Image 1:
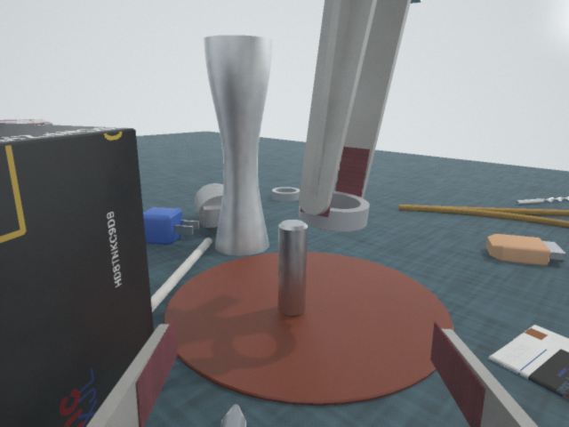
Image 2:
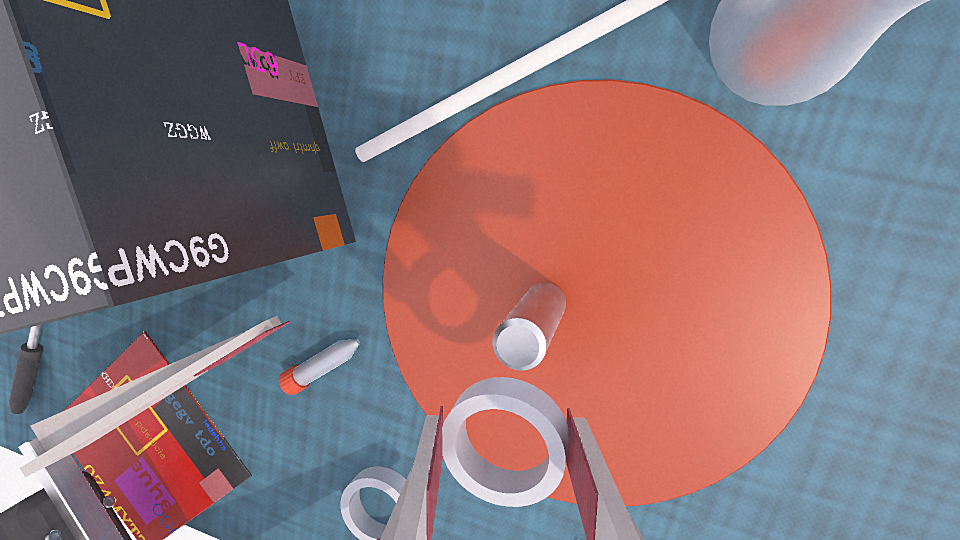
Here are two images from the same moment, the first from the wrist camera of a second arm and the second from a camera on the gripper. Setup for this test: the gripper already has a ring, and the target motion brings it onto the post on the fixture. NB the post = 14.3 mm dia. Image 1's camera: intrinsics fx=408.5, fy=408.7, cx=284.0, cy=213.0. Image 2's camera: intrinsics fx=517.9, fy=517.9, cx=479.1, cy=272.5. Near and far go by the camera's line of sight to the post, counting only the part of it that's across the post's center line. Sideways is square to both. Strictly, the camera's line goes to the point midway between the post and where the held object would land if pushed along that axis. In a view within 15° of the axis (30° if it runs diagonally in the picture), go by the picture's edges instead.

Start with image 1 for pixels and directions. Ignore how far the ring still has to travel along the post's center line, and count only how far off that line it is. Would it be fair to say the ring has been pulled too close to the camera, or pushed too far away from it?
pulled
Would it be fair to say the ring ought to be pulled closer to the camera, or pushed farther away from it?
pushed
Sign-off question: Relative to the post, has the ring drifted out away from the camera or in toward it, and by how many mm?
In toward the camera, 10.5 mm
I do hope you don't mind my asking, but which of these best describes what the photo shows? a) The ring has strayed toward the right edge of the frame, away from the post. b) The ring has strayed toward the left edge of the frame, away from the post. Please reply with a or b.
a
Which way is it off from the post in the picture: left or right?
Right
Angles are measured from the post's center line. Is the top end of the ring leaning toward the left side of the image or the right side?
Right side
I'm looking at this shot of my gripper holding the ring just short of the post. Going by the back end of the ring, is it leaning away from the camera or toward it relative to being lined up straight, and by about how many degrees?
Toward the camera, 3°
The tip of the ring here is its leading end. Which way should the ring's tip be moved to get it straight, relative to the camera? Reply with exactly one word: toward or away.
toward
